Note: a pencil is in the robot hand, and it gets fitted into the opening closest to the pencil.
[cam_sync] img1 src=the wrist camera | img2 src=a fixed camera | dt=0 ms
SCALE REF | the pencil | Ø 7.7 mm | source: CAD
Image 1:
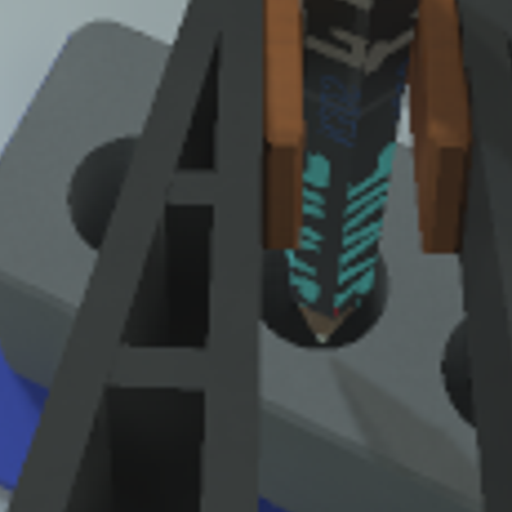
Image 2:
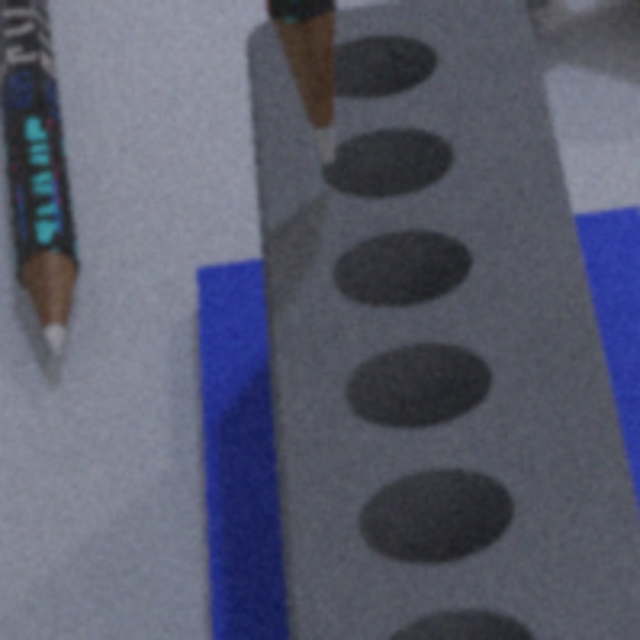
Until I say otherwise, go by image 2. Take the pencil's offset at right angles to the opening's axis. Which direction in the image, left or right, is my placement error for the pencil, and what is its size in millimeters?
Left, 6 mm
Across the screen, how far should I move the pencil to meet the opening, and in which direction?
6 mm to the right
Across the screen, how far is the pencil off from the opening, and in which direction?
6 mm to the left
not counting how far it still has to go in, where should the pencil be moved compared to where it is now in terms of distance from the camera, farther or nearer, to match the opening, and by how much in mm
farther, 3 mm
